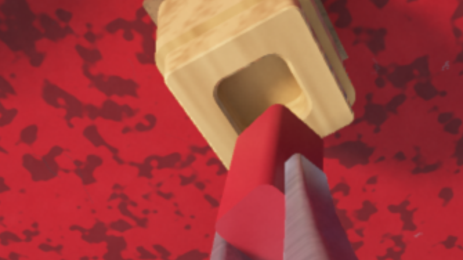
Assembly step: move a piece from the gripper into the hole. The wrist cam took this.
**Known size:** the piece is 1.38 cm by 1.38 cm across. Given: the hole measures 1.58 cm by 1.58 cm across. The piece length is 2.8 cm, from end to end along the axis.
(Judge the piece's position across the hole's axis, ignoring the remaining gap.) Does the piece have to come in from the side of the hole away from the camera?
Yes

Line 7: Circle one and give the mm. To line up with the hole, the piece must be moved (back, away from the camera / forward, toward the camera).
Forward, toward the camera, 4 mm

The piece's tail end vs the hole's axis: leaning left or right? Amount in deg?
left, 10°

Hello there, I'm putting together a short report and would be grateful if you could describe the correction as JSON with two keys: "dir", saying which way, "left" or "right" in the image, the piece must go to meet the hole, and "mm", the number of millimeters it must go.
{"dir": "left", "mm": 2}

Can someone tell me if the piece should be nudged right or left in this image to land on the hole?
It should be nudged left.

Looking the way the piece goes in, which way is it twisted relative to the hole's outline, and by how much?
Counterclockwise, 20°

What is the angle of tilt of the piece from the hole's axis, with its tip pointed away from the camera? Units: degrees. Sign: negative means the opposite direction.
5

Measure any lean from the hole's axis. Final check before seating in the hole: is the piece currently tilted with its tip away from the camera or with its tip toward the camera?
It is tilted with its tip 5° away from the camera.
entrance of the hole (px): (263, 100)
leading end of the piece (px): (279, 143)
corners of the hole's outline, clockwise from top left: (210, 88), (279, 51), (313, 111), (248, 143)
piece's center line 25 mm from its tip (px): (269, 219)
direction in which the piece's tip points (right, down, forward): [0.08, -0.60, 0.79]
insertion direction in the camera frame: [-0.11, -0.65, 0.75]
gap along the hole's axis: 11 mm
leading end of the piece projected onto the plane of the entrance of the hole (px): (273, 114)
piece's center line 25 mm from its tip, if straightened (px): (296, 226)
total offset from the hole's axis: 4 mm
